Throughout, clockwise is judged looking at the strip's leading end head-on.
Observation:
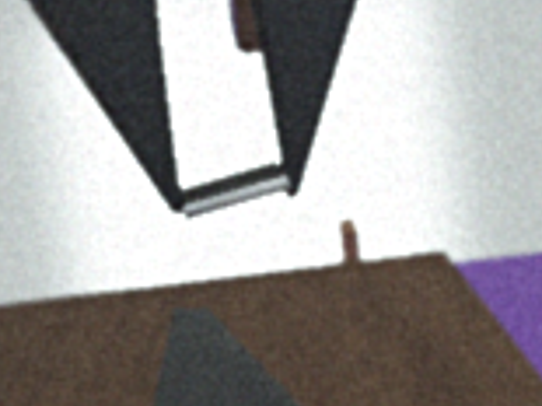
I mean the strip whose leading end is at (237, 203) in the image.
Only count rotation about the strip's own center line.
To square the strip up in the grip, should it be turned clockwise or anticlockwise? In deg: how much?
9 degrees clockwise
